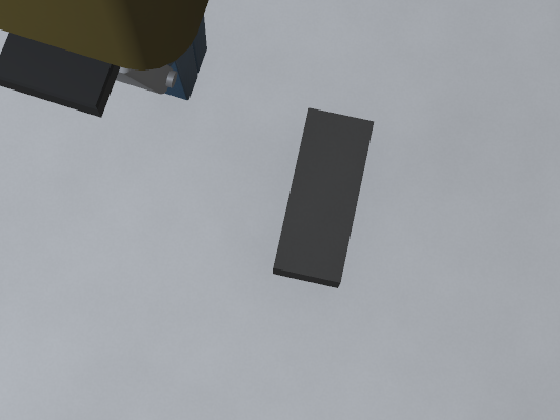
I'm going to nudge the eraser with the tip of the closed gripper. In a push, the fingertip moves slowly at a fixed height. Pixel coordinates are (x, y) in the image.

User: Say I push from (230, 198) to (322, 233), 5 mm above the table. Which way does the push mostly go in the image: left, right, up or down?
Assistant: right

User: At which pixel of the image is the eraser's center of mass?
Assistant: (323, 197)

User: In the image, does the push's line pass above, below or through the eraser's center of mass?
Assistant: Below it

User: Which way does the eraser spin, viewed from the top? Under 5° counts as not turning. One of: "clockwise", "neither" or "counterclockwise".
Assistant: counterclockwise
